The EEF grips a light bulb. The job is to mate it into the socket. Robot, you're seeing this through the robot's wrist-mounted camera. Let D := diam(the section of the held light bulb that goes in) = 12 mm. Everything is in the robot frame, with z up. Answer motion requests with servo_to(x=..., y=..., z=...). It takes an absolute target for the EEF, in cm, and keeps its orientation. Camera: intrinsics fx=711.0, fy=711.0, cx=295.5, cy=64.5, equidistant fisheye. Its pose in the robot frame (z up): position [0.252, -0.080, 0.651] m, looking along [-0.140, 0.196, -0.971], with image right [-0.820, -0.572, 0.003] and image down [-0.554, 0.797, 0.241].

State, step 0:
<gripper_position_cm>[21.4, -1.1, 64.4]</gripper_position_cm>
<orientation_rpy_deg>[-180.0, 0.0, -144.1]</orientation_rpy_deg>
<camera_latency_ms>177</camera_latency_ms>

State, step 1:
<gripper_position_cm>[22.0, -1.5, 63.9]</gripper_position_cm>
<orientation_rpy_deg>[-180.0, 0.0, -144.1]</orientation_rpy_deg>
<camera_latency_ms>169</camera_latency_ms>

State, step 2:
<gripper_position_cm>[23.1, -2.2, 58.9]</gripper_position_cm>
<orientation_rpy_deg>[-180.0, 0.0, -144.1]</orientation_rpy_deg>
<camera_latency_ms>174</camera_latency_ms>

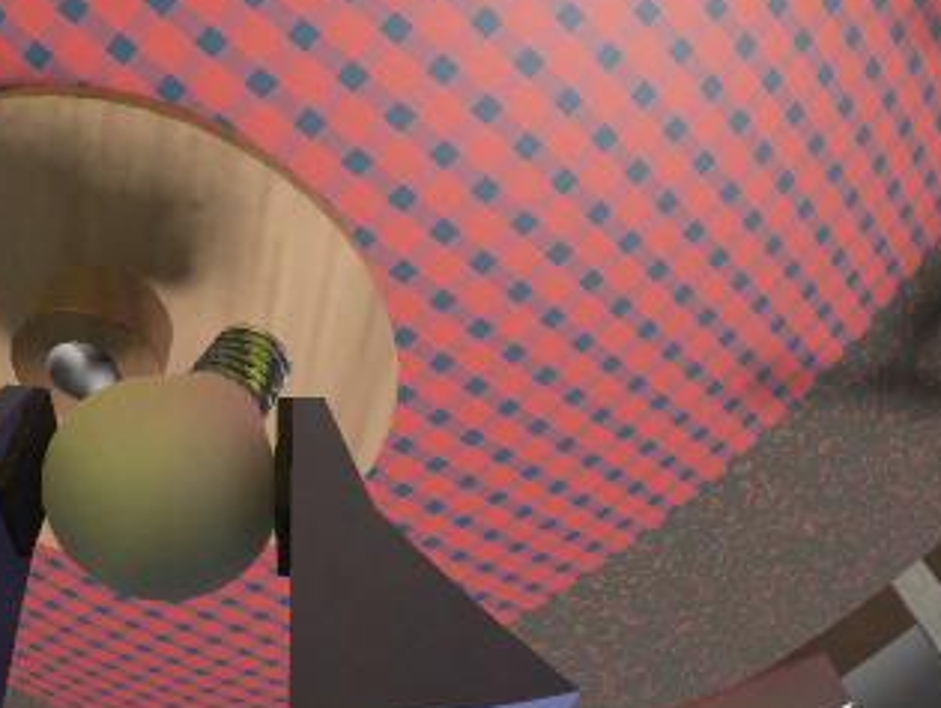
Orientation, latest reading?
[-180.0, 0.0, -144.1]

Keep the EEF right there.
servo_to(x=23.1, y=-2.2, z=58.9)

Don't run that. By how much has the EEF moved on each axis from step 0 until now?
[1.7, -1.1, -5.5]

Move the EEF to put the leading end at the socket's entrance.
servo_to(x=24.8, y=0.5, z=57.9)
